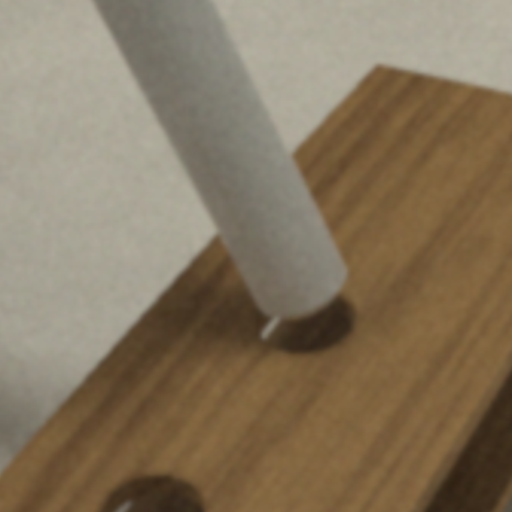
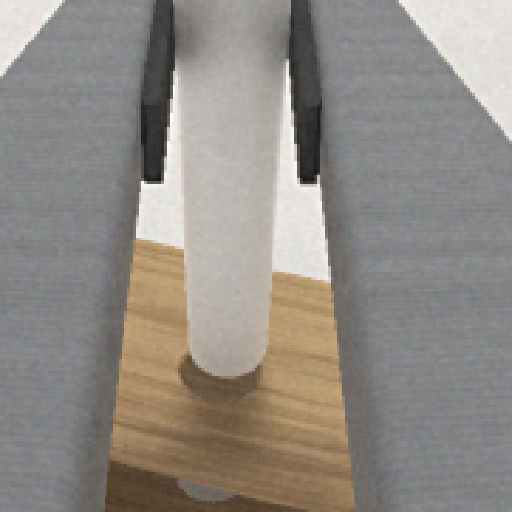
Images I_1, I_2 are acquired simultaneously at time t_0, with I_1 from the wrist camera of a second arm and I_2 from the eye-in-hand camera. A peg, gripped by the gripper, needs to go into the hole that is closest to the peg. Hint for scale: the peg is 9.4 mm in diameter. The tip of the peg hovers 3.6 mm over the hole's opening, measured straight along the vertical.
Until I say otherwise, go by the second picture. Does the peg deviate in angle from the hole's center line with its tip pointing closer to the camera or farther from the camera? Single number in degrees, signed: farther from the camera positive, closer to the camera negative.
19.5

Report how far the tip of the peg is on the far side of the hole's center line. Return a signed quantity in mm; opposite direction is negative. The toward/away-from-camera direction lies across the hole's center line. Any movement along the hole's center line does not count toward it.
0.8

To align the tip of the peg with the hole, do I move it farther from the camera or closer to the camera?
closer

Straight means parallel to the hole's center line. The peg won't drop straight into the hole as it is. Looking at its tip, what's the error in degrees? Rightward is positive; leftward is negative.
+1.7°

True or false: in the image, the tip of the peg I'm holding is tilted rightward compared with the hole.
True

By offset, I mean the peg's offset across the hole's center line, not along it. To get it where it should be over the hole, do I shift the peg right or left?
left
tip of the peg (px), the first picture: (307,296)
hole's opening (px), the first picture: (305,318)
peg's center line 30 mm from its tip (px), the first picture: (171,35)
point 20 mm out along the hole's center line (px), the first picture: (284,154)
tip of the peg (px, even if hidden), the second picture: (227,346)
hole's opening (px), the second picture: (219,370)
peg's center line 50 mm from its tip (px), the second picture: (230,107)
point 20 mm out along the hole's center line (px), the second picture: (229,251)
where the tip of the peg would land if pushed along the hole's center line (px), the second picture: (226,366)
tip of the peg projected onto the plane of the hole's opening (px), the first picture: (311,323)

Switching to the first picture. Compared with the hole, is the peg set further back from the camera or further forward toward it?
Further forward

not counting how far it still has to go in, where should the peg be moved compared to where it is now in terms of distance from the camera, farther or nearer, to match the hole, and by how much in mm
farther, 0.9 mm
